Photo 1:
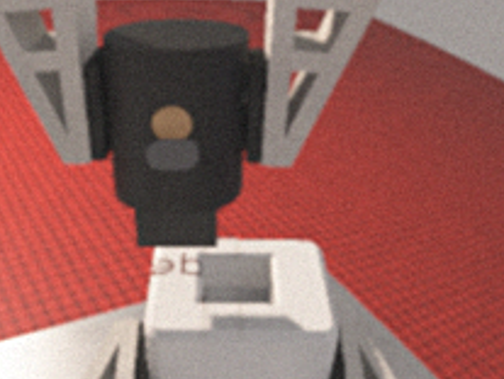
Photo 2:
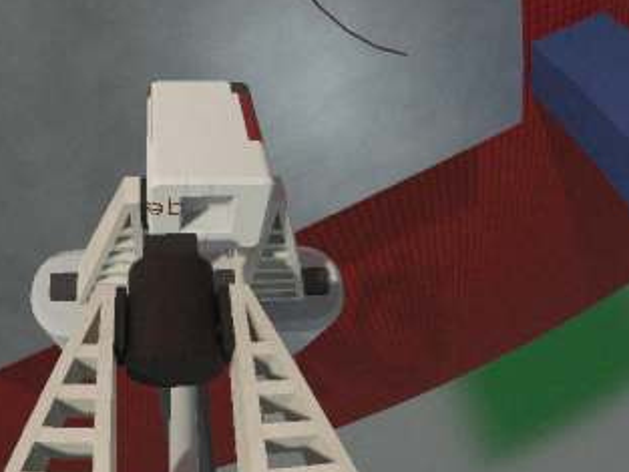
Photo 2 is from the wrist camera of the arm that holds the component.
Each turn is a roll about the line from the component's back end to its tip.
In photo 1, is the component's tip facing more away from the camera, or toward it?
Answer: Away
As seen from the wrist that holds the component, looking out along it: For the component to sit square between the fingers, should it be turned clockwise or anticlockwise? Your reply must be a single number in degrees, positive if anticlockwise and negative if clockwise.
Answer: -1
